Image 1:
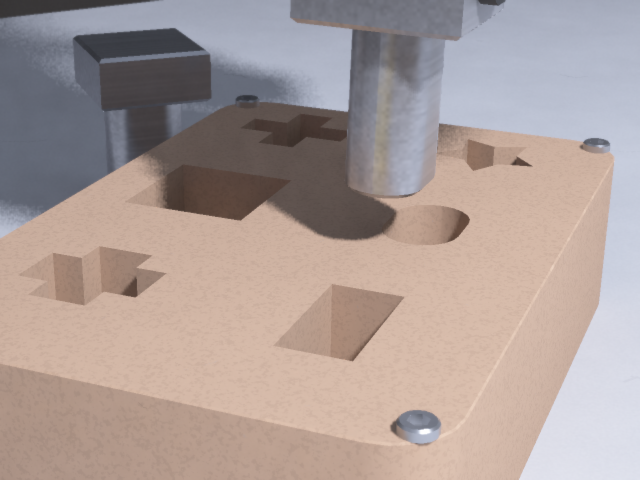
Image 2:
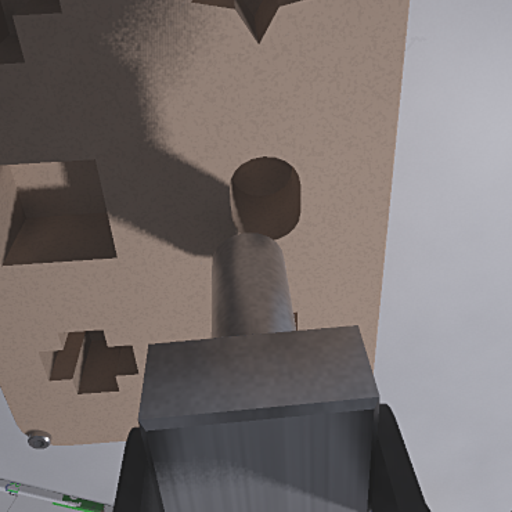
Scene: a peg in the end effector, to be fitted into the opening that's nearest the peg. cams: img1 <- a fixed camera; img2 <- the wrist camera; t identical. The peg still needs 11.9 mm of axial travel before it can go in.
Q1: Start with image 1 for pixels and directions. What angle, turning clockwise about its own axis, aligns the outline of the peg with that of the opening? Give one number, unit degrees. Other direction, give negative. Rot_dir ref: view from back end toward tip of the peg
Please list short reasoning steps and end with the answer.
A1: Across its tip, its midline runs from x=357, y=177 to x=423, y=187
Matched to the opening, that would run from x=357, y=177 to x=422, y=187
So it's rolled about 1° counterclockwise
Answer: 1
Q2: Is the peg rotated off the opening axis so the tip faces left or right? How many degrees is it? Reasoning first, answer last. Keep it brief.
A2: Tip at x=390, y=182
30 mm back along its center line: x=399, y=30
If it were straight, that would be at x=395, y=31
The difference has a component of 3.8 px right
At about 5.32 px/mm, that's 3.8 / 5.32 = 0.7 mm
Its back end leans asin(0.7 / 30) = 1° that way, so its tip points left
Answer: left, 1°
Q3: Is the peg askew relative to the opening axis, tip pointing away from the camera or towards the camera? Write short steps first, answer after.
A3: Tip at x=390, y=182
30 mm back along its center line: x=399, y=30
If it were straight, that would be at x=395, y=31
The difference has a component of 1.1 px away from the camera
At about 1.19 px/mm, that's 1.1 / 1.19 = 0.9 mm
Its back end leans asin(0.9 / 30) = 2° that way, so its tip points towards the camera
Answer: towards
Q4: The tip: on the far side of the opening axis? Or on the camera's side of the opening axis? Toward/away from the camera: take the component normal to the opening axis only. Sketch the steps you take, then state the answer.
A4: Image 1: tip at x=390, y=182, opening at x=426, y=224
Image 2: tip at x=249, y=272, opening at x=265, y=200
Let g be the gap along the axis, d the offset away from image 1's camera, and s the offset to the right in image 1
s ≈ -7.6 mm
In image 1 it looks 7.9 mm out along the axis: 0.93 g + 0.36 d + 0.01 s = 7.9
In image 2 it looks 15.1 mm out along the axis: 0.57 g - 0.8 d - 0.19 s = 15.1
Solving: g = 11.9 mm, d = -8.6 mm
Answer: camera's side
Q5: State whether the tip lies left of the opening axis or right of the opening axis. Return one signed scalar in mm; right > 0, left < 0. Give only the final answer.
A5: -7.6
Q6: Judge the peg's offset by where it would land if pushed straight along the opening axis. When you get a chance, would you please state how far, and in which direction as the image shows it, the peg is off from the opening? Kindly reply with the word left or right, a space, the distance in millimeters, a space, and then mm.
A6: left 7.6 mm
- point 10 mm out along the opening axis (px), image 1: x=428, y=178
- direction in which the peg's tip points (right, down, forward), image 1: [-0.04, 0.94, 0.35]
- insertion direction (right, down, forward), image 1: [-0.01, 0.93, 0.38]
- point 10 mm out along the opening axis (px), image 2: x=268, y=227
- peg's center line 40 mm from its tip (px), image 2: x=262, y=441
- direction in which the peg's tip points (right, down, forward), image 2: [-0.07, -0.48, 0.87]
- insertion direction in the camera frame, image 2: [-0.06, -0.51, 0.86]
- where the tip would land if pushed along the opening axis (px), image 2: x=247, y=238
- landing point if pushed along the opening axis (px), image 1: x=388, y=238
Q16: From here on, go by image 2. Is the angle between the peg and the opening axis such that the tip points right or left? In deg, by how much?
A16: left, 1°
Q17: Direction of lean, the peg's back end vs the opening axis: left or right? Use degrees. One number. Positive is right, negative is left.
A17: 1
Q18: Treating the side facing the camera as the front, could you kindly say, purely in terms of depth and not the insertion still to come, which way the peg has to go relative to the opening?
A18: Toward the front
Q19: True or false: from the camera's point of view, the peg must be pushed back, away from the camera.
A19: False
